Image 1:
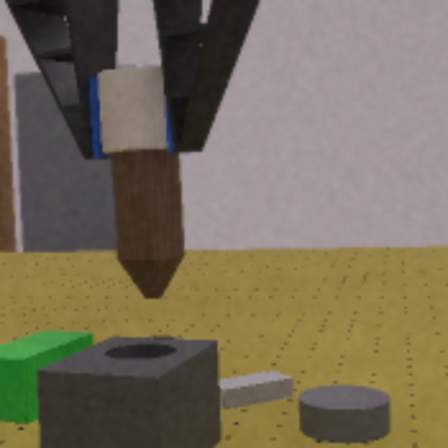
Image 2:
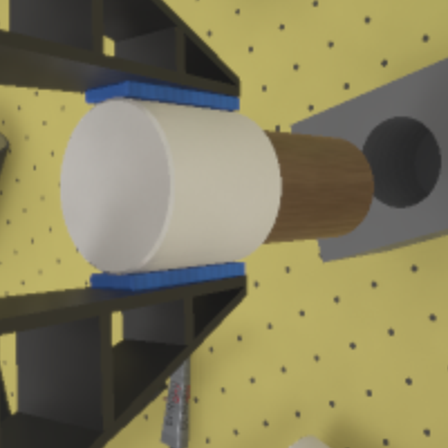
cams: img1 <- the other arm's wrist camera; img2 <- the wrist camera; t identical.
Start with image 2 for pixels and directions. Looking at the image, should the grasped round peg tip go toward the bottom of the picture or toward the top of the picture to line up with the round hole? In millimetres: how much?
Up, 6 mm
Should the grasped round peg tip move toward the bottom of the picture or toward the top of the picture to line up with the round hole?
Up
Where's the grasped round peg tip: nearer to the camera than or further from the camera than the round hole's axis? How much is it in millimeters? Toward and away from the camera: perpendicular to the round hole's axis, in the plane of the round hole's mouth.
0 mm
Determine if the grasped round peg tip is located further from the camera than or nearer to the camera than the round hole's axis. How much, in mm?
0 mm
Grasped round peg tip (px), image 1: (153, 297)
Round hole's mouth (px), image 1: (140, 351)
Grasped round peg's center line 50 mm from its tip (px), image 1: (144, 136)
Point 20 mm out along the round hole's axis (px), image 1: (137, 288)
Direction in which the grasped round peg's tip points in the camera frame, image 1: [0.05, 1.00, 0.04]
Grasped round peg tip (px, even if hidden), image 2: (363, 187)
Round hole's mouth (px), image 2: (399, 162)
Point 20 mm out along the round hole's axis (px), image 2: (355, 161)
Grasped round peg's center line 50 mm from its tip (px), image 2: (205, 186)
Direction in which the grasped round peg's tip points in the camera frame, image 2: [0.59, 0.01, 0.81]
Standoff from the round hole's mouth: 17 mm
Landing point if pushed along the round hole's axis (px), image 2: (400, 186)
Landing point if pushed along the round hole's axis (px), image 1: (155, 353)
